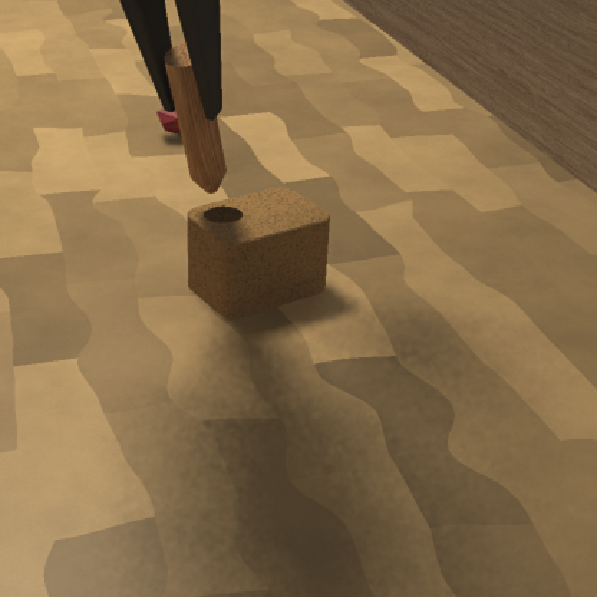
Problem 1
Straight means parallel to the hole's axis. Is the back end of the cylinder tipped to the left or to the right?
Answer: left
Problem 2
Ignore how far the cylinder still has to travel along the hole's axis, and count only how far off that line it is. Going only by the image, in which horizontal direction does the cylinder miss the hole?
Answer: Leftward
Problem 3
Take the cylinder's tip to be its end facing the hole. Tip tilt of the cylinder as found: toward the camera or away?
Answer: As found, the tip is tilted 16° away from the camera.
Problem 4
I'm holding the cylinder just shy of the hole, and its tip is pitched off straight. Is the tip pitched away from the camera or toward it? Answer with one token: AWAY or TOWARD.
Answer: AWAY
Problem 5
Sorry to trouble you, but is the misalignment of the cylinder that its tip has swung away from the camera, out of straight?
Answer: Yes
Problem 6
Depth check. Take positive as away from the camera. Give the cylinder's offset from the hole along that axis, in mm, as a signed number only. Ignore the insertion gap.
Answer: +10.1
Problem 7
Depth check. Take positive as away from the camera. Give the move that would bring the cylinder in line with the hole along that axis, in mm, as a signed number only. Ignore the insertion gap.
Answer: -10.1
